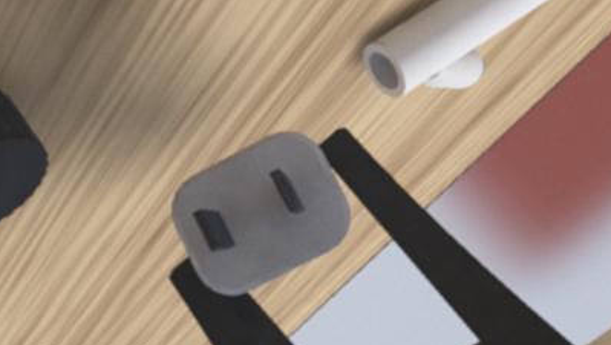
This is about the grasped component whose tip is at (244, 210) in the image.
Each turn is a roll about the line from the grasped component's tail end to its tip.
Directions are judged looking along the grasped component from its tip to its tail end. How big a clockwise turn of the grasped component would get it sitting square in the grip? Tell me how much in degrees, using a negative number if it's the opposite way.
-13
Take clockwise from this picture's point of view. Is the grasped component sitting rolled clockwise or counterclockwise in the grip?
clockwise
